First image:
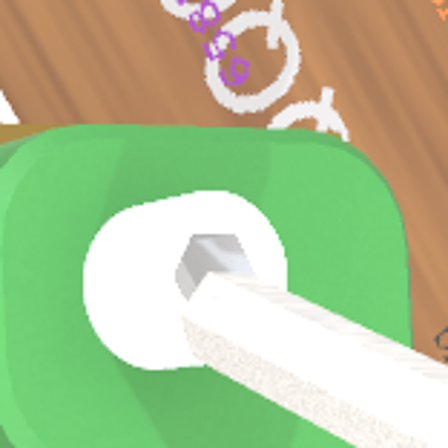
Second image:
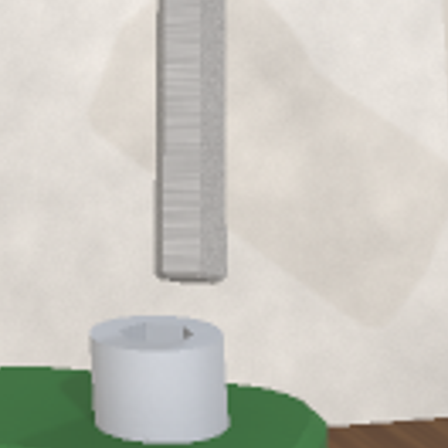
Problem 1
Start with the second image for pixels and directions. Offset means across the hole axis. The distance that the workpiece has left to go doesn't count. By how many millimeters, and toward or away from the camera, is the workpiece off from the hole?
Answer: 2.7 mm away from the camera.

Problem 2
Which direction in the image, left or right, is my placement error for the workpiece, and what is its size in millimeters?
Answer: Right, 4.4 mm

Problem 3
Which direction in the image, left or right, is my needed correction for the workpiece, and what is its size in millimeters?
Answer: Left, 4.4 mm

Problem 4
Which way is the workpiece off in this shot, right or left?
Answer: It's off to the right.

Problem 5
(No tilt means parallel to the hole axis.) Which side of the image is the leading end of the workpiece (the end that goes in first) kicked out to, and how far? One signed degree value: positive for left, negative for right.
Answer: 4°

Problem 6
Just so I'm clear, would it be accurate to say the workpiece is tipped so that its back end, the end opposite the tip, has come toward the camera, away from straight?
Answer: No

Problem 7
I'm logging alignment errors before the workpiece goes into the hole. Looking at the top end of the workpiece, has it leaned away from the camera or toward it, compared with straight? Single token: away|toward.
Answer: away

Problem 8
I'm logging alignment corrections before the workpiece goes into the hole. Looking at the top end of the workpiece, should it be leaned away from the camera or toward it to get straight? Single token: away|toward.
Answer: toward
